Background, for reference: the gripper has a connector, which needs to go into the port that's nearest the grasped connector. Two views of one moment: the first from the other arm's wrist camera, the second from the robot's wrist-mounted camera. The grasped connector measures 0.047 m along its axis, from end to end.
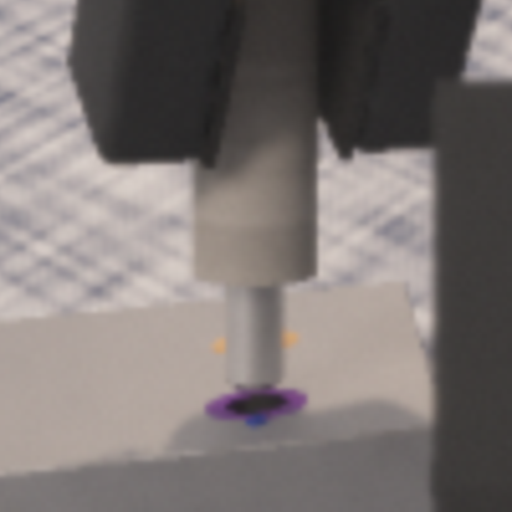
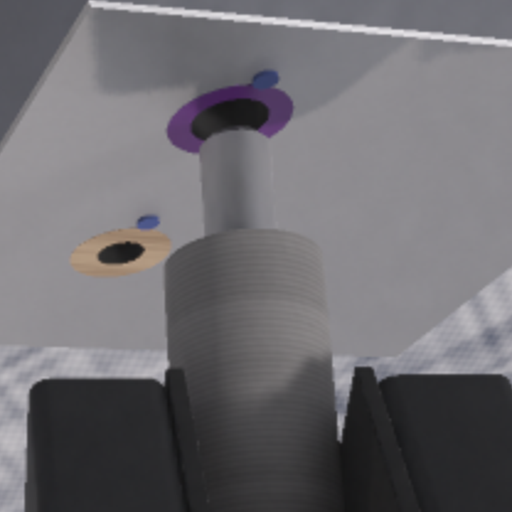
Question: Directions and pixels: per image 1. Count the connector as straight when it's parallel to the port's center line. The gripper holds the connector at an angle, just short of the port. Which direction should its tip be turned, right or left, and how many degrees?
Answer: Right, 5.3 degrees
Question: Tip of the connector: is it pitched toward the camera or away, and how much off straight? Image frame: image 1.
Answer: Toward, 2.5°
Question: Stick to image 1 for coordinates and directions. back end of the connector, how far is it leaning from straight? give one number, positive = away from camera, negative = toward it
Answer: +2.5°
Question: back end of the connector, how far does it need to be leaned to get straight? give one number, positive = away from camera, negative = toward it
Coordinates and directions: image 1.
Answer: -2.5°
